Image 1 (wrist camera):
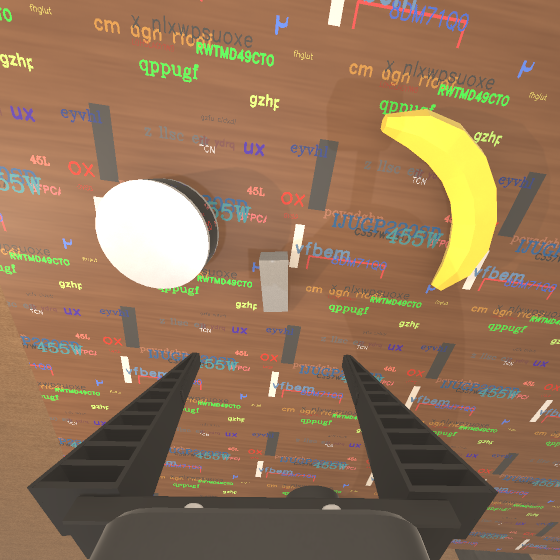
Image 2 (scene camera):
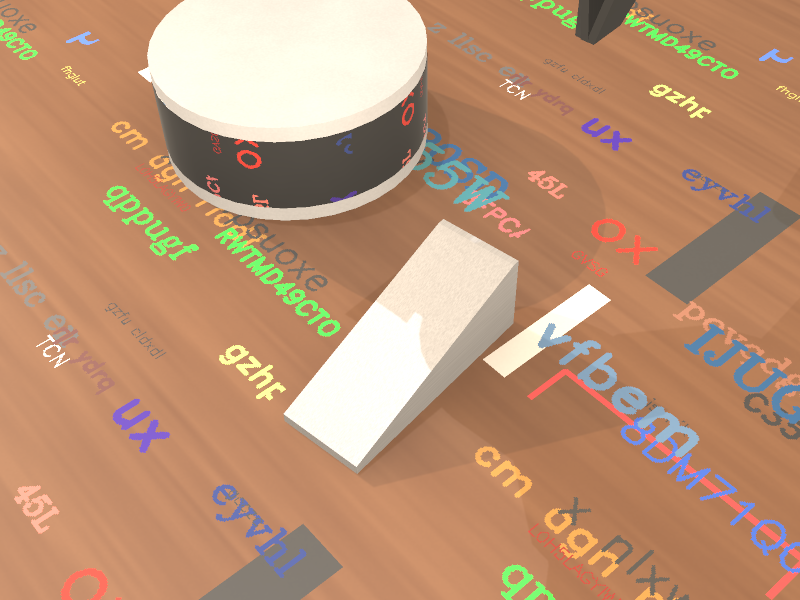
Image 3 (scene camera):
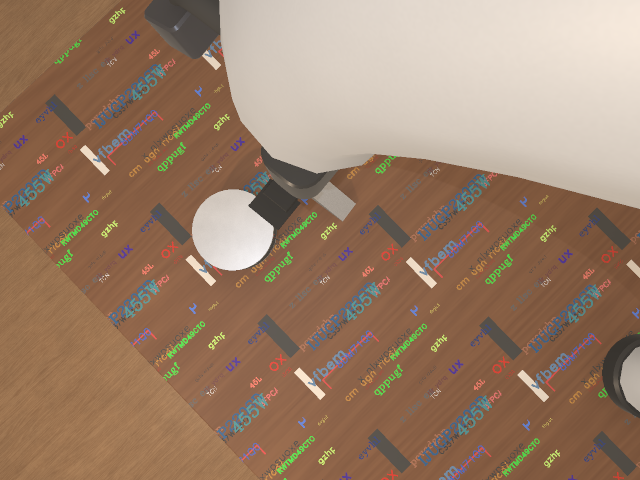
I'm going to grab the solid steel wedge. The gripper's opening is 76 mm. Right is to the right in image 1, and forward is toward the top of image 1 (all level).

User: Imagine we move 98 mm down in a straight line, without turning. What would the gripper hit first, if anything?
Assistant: Nothing
